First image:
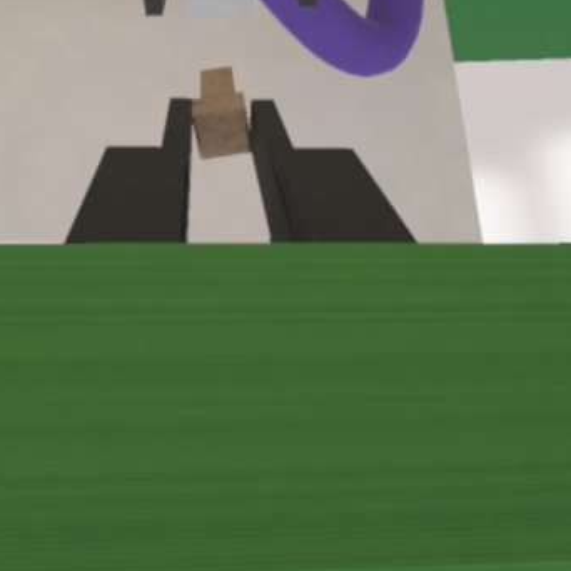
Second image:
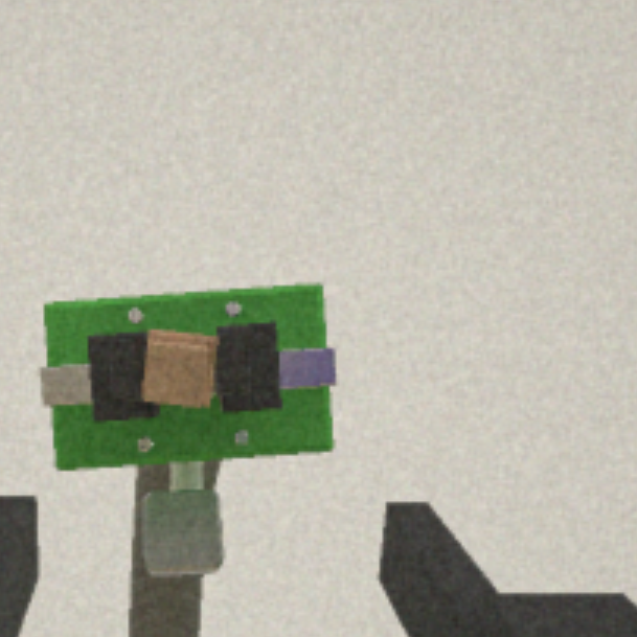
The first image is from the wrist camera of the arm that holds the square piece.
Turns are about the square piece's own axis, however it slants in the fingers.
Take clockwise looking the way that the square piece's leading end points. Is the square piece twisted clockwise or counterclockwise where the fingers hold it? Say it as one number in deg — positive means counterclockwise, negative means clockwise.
11

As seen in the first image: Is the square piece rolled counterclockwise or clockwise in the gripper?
counterclockwise

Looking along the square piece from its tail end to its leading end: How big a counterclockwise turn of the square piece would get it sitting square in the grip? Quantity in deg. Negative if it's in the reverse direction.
-11

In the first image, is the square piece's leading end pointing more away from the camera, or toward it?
away

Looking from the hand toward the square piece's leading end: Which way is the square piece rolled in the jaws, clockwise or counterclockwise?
counterclockwise
